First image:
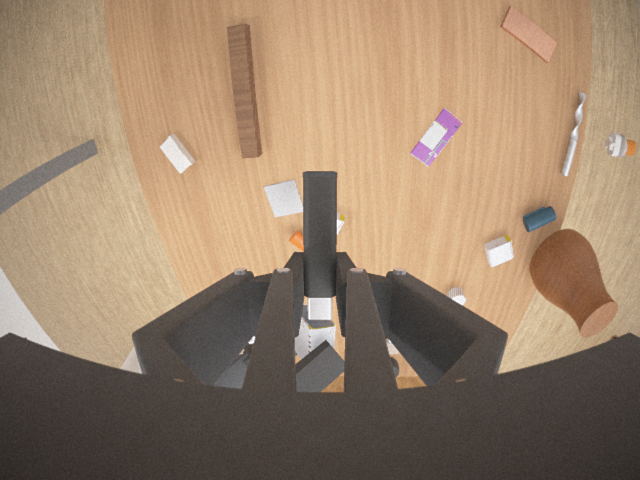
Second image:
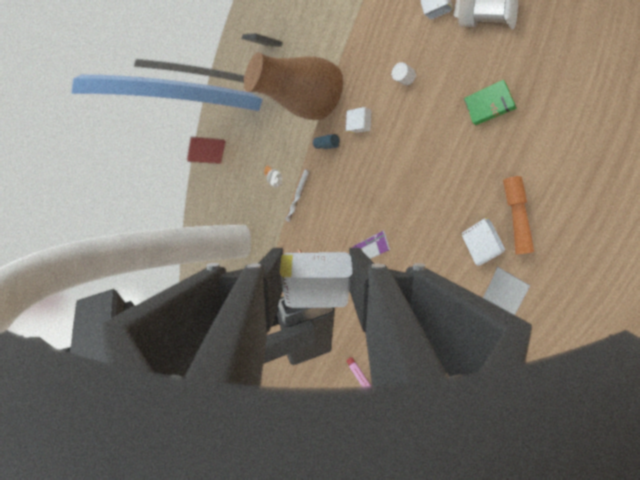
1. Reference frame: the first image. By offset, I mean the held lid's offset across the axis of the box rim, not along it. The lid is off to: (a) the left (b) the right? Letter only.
a

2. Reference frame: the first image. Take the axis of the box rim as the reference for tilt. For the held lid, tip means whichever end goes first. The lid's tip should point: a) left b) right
a

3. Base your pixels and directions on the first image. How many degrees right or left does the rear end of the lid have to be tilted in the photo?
2° right.

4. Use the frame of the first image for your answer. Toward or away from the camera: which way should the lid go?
Toward the camera

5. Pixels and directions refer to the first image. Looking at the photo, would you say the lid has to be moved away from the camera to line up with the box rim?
No

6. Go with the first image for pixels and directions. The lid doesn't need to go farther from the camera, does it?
No, it doesn't.
